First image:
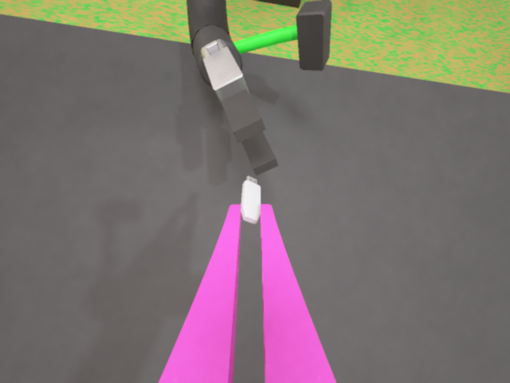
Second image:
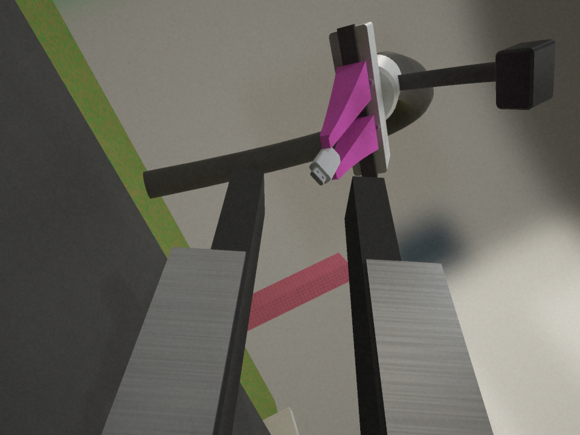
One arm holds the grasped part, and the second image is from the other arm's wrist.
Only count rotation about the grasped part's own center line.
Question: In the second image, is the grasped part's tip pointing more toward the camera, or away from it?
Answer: Toward

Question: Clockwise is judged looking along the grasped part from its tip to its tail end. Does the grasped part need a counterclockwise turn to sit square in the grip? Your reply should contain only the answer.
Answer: No

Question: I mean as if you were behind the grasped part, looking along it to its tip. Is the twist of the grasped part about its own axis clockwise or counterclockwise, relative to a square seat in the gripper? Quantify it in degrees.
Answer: Clockwise, 31 degrees

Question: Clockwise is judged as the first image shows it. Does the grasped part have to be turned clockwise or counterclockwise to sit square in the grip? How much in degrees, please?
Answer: Counterclockwise, 31 degrees

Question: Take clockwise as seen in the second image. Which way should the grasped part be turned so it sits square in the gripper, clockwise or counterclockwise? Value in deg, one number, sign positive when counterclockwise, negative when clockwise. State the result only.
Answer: -31
